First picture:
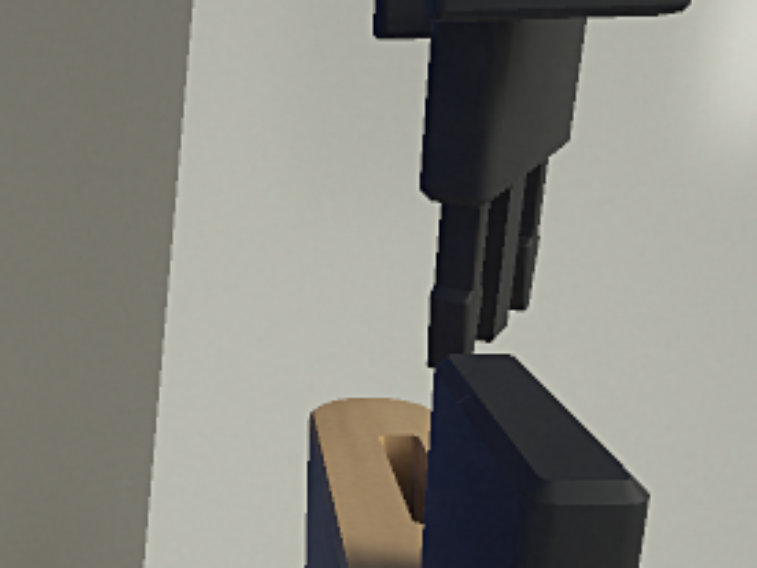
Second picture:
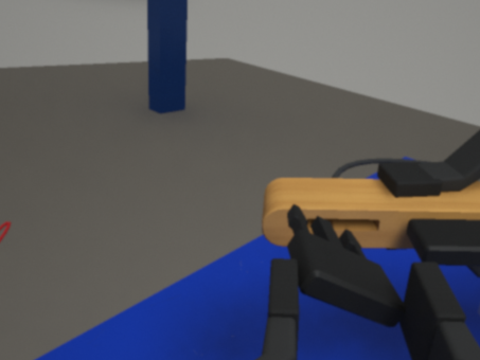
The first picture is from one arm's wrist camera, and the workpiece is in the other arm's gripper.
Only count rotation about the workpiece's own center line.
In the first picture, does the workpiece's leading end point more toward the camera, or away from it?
Away

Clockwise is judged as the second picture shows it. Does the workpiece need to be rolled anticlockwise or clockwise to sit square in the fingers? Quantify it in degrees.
Anticlockwise, 30 degrees

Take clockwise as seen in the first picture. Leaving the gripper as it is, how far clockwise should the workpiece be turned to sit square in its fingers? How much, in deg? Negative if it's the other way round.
-30
